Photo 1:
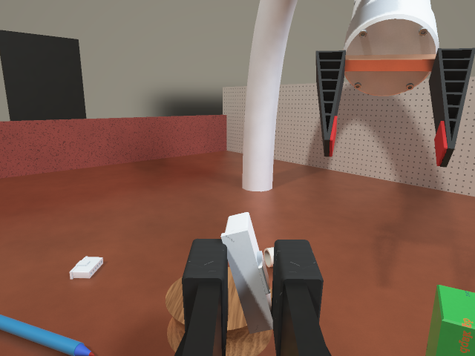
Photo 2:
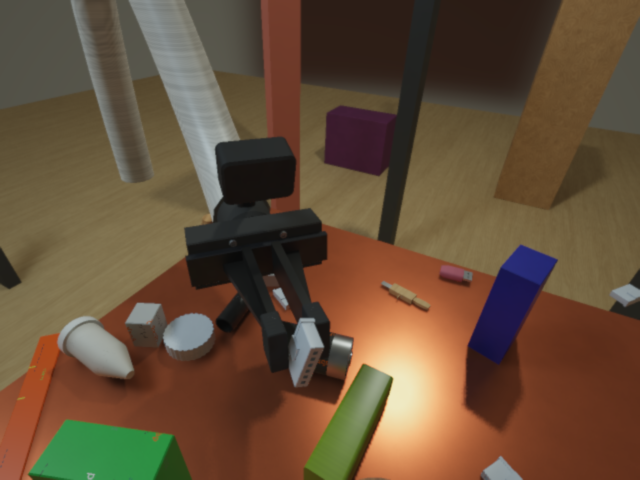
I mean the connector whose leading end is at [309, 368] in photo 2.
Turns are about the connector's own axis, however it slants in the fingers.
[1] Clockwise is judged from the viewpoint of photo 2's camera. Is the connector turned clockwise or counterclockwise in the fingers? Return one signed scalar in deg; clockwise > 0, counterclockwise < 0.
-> 15.3
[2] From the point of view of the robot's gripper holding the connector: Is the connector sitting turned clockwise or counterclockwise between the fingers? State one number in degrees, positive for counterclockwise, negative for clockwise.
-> 15.3
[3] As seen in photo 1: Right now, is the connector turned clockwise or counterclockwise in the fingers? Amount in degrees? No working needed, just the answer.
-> 15.3° counterclockwise
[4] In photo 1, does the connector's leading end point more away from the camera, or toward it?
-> Away
